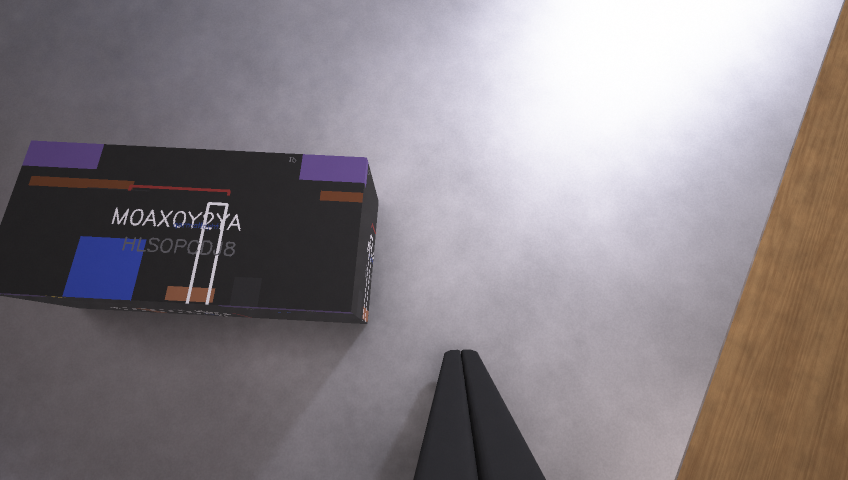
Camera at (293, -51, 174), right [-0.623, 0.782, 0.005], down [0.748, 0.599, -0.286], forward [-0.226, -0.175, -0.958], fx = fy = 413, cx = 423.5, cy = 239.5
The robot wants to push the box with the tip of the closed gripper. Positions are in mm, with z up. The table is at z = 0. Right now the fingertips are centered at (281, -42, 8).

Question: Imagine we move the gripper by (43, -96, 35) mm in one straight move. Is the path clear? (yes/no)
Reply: no

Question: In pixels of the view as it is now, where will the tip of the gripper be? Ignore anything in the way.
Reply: (153, 266)
